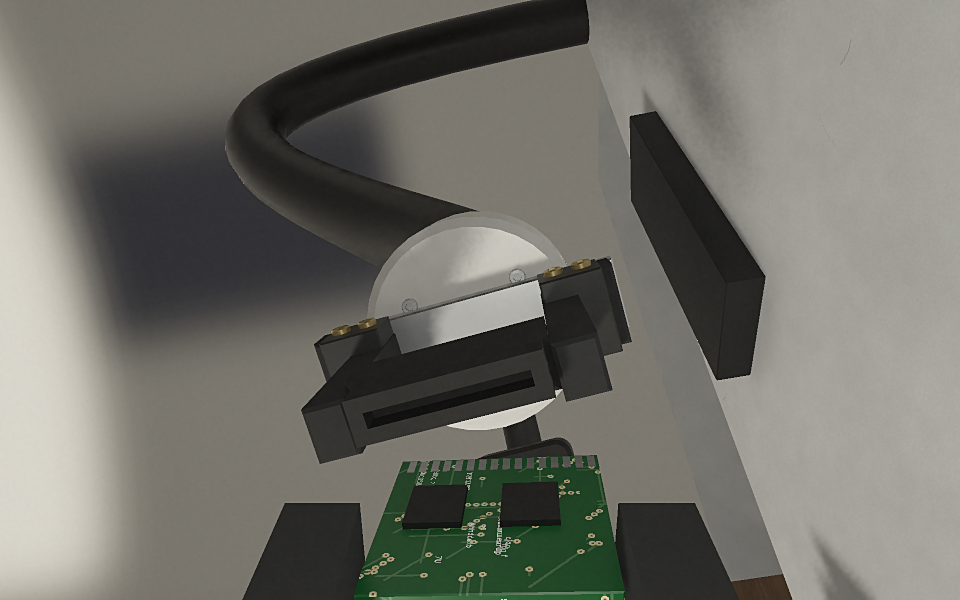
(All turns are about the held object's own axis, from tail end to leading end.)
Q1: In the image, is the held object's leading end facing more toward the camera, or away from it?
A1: away
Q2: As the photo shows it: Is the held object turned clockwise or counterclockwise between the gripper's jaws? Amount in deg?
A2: 4° counterclockwise
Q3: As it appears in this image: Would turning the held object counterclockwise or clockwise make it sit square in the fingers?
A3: clockwise
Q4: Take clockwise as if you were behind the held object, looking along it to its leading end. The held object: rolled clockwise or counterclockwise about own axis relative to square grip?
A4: counterclockwise
